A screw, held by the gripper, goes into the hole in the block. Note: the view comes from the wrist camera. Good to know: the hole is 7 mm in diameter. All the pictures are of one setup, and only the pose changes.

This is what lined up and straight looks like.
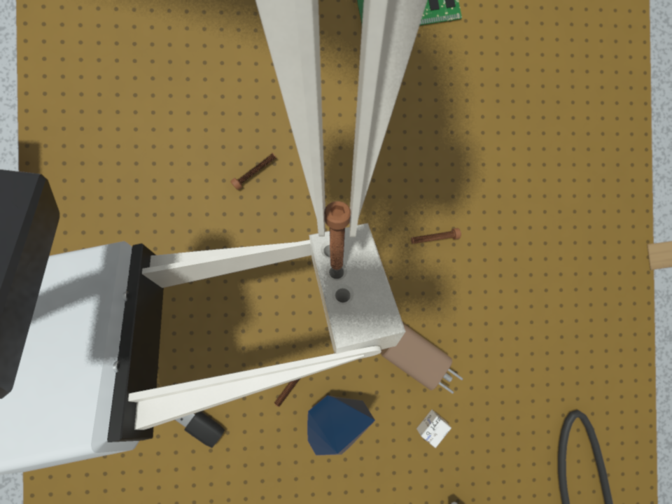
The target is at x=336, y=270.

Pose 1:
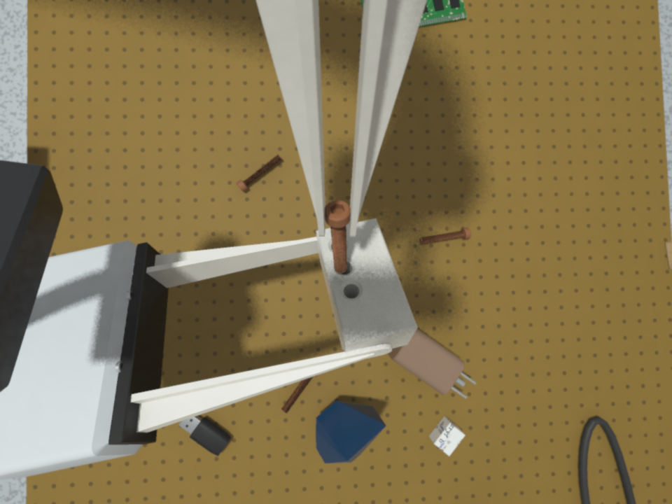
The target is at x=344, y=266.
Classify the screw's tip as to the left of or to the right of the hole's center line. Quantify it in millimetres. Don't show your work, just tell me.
Left, 1.8 mm
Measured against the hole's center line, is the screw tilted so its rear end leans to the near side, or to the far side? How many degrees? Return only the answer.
Far side, 2 deg
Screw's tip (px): x=340, y=267
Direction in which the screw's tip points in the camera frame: [0.05, 0.54, 0.84]
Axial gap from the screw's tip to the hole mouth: 1.6 mm

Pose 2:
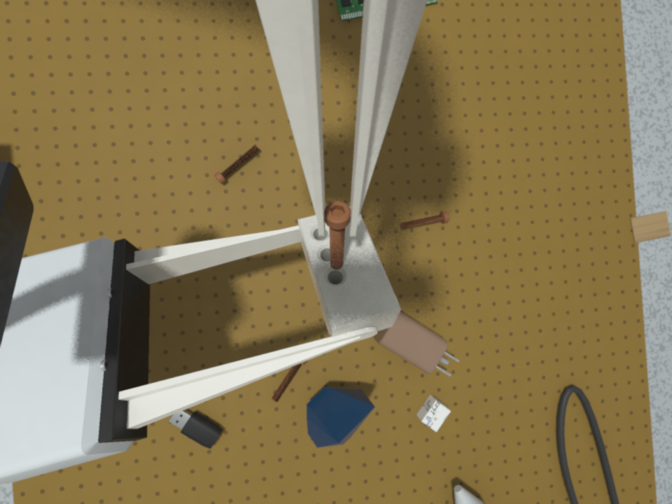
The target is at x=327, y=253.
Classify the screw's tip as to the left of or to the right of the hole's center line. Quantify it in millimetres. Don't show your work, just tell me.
Right, 4.1 mm
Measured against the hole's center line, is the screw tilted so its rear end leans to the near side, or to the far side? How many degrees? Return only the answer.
0 deg
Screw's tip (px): x=336, y=264
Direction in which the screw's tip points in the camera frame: [0.00, 0.49, 0.87]
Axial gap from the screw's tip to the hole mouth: 0.2 mm

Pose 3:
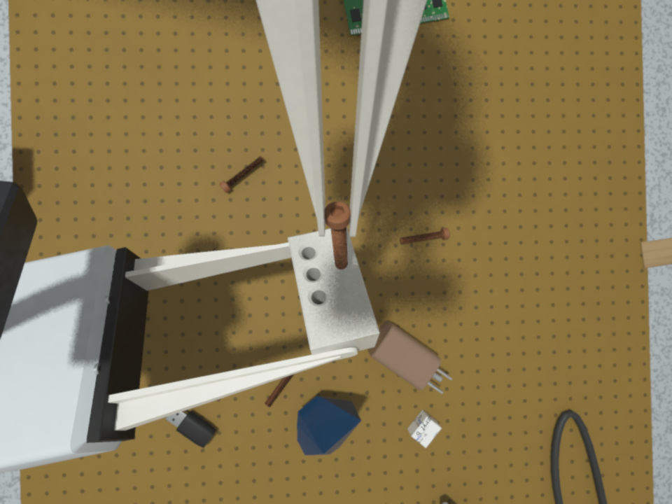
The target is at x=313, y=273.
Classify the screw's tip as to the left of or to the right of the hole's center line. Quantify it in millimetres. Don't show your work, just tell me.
Right, 13.3 mm
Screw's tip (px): x=341, y=264
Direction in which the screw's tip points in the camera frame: [0.06, 0.49, 0.87]
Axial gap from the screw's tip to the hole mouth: 8.4 mm

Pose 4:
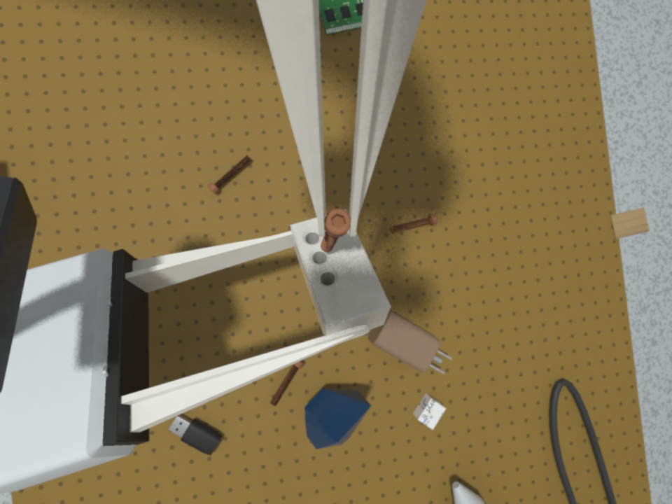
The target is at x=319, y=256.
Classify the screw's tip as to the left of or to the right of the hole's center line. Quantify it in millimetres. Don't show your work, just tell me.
Right, 3.6 mm
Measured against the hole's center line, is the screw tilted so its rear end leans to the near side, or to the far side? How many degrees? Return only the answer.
Near side, 19 deg
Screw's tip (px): x=326, y=246
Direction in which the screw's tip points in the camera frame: [-0.12, 0.20, 0.97]
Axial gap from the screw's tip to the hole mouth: 8.7 mm

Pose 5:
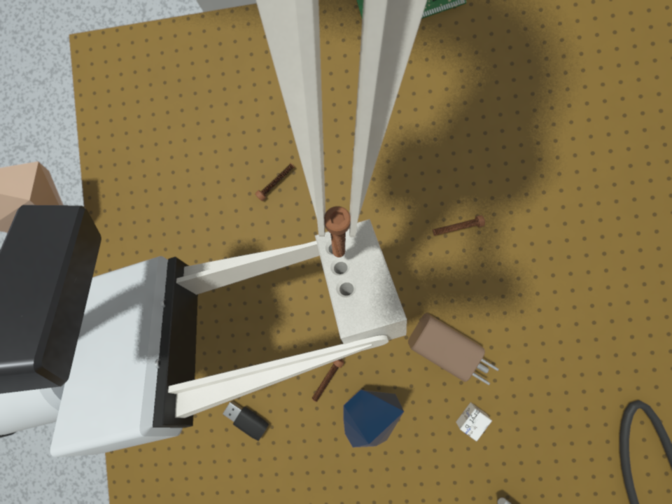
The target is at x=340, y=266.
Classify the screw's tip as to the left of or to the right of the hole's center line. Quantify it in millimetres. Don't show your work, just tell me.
Right, 1.8 mm
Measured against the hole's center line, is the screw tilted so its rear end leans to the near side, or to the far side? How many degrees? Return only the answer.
Near side, 15 deg
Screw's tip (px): x=339, y=251
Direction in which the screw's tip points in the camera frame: [0.03, 0.29, 0.96]
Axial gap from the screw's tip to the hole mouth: 15.2 mm
